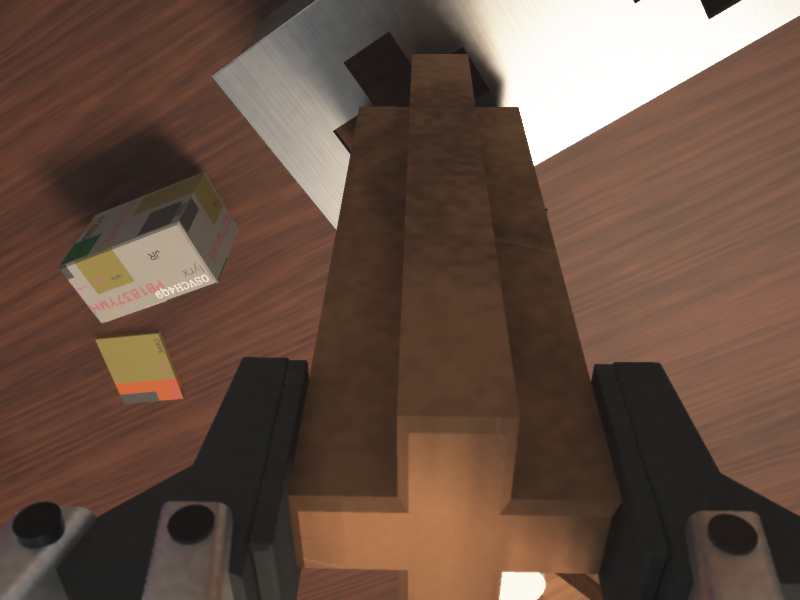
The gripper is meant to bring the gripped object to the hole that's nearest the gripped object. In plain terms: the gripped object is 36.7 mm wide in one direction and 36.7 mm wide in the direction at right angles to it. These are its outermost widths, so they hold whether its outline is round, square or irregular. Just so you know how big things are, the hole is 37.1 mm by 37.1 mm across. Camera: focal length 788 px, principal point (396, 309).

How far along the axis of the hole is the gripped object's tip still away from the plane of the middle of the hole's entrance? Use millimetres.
5.5 mm

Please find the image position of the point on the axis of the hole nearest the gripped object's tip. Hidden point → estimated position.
(410, 121)

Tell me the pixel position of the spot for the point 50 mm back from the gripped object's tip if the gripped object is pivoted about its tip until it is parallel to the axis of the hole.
(441, 237)

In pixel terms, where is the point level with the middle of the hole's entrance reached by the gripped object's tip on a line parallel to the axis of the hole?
(437, 121)

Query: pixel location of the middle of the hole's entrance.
(410, 112)

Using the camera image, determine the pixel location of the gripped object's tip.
(437, 130)

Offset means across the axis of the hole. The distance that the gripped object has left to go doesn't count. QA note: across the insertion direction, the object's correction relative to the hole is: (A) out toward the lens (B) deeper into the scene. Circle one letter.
A

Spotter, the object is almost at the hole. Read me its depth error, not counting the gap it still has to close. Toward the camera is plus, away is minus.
-2.4 mm

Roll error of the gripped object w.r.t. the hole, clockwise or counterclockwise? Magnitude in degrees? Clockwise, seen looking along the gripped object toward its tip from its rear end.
Clockwise, 34°

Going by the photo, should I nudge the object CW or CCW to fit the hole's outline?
Nudge it 34° CCW.

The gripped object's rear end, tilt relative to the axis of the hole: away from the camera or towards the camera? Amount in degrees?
0°

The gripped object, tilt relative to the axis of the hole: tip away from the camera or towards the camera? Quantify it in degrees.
0°
